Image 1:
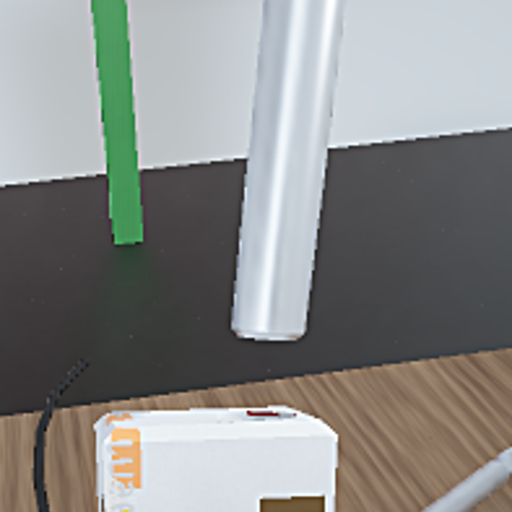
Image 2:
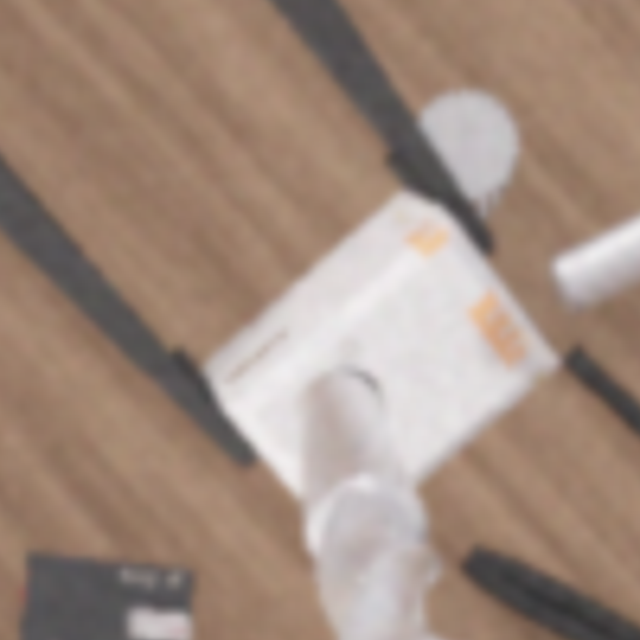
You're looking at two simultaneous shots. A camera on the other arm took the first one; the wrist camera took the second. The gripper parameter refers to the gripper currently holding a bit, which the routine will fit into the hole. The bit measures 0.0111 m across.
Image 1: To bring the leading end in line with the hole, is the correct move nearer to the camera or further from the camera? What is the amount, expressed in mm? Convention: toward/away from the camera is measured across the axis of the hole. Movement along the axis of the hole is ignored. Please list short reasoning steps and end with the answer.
Image 1: leading end at [266, 337], hole at [255, 415]
Image 2: leading end at [334, 417], hole at [343, 421]
Let g be the gap along the axis, d the offset away from image 1's camera, and s the offset to the right in image 1
s ≈ 1.5 mm
In image 1 it looks 11.7 mm out along the axis: 0.99 g + 0.12 d = 11.7
In image 2 it looks -1.0 mm out along the axis: 0.26 g + 0.94 d - 0.22 s = -1.0
Solving: g = 12.3 mm, d = -4.1 mm
=> 4.1 mm further

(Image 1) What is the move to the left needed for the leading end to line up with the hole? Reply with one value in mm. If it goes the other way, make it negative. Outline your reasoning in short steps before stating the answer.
Leading end at [266, 337], hole at [255, 415]
Gap along the axis ≈ 12.2 mm
Pushed straight in, it lands at [265, 418]
Its miss has a component of 9.7 px to the right
Scale that way ≈ 6.33 px/mm
Offset = 9.7 / 6.33 = 1.5 mm
=> +1.5
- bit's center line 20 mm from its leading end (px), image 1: [283, 193]
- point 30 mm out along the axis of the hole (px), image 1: [259, 214]
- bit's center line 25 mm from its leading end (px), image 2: [349, 468]
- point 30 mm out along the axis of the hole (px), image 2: [388, 477]
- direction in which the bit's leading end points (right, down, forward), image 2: [-0.03, -0.41, 0.91]
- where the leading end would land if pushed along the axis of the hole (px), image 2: [318, 397]

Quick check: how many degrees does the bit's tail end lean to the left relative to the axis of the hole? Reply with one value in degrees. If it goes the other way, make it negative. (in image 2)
+6

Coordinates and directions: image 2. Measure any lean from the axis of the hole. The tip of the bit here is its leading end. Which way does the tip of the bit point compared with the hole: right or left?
Right
